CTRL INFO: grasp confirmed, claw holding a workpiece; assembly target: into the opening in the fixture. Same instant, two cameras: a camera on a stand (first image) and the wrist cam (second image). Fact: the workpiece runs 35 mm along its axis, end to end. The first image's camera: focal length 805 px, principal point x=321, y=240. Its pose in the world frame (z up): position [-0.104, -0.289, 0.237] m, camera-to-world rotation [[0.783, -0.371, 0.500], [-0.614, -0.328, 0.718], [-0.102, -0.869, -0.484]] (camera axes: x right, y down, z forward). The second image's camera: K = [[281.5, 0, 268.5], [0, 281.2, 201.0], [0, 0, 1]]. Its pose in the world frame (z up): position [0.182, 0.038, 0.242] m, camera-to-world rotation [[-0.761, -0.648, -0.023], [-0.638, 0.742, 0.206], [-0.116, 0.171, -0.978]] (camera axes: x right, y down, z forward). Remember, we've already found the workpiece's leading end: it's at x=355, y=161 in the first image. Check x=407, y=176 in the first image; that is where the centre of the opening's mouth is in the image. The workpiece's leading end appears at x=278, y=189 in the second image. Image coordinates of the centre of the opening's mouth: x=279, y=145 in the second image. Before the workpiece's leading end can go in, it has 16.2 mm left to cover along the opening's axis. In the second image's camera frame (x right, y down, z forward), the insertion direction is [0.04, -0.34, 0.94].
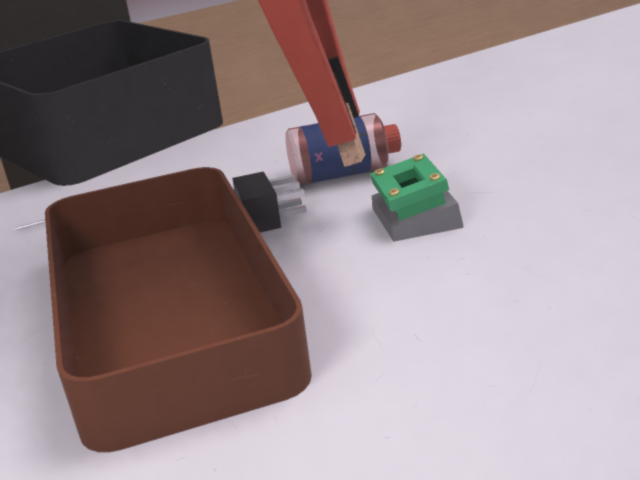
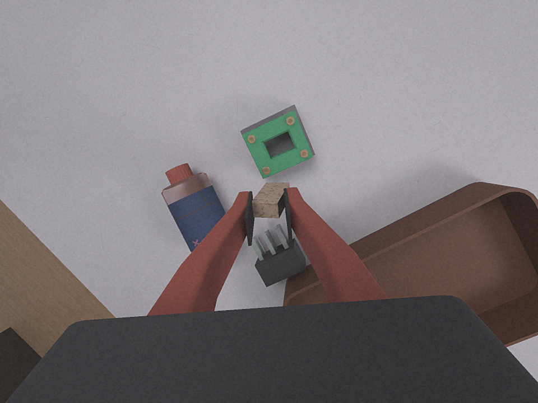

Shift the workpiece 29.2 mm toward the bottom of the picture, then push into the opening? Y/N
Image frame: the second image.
No. That move goes the wrong way. Tilt the workpiece's back end 13.9° right and 5.9° toward the top of the picture, pivoting on its tip. Roll it 19.8° counterclockwise, as seen from its back end. Move the workpiece 29.2 mm toward the top of the picture. Then push it straight in.
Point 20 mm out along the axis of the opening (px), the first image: x=399, y=148
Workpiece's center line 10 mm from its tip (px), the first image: x=350, y=145
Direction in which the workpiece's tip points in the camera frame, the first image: [0.32, 0.91, 0.26]
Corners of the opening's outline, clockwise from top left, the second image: x=263, y=142, x=288, y=131, x=295, y=148, x=270, y=159
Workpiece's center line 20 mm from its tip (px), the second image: x=271, y=200
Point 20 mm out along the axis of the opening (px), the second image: x=279, y=150
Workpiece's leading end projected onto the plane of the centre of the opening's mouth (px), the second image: x=278, y=183
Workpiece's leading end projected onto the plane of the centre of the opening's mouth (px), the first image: x=362, y=183
